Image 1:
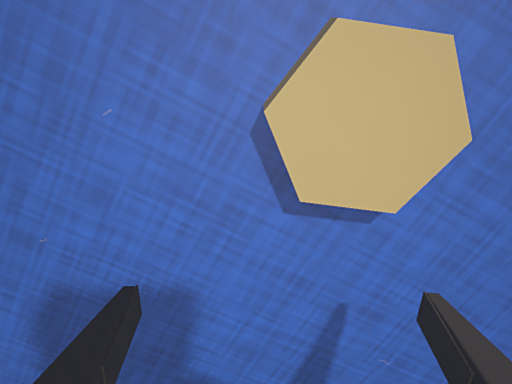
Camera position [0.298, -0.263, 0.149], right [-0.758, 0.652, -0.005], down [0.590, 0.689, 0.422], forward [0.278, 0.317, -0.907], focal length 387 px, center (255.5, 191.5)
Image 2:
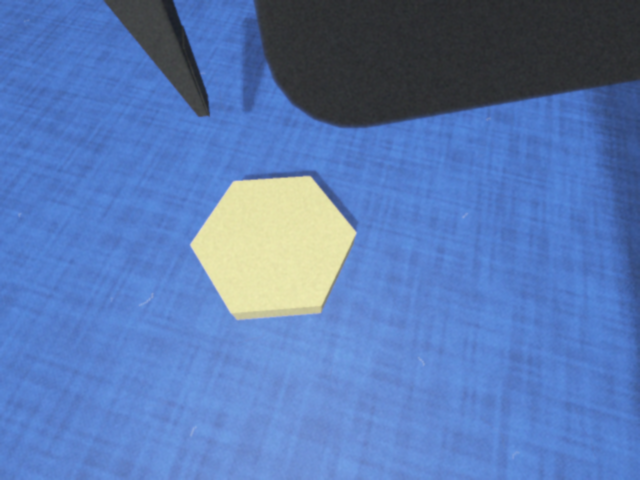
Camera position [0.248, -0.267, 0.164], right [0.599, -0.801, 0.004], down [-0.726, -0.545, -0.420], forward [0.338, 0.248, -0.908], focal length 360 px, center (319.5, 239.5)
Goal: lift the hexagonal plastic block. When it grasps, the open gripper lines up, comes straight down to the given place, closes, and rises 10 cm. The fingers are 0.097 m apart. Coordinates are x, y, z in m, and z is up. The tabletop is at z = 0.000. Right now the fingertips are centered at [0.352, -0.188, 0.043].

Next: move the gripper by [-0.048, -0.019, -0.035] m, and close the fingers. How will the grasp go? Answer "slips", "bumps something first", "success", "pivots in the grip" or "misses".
success

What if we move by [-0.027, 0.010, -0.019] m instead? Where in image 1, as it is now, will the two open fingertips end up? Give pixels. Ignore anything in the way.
[221, 245] and [475, 251]

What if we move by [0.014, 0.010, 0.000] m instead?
[135, 336] and [400, 342]

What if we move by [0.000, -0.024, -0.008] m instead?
[94, 242] and [374, 248]
